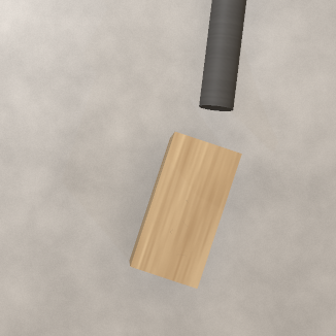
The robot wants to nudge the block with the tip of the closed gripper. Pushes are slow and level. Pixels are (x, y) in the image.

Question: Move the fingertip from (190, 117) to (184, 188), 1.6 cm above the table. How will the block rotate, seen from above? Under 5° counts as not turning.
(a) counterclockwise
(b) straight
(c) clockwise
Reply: b
